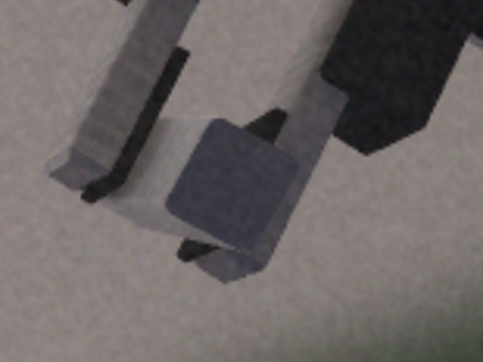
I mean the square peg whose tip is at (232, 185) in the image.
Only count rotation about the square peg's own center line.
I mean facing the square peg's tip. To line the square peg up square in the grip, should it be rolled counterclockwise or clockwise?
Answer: Clockwise
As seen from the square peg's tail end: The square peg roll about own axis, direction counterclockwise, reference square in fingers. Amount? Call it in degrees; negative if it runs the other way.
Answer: -4
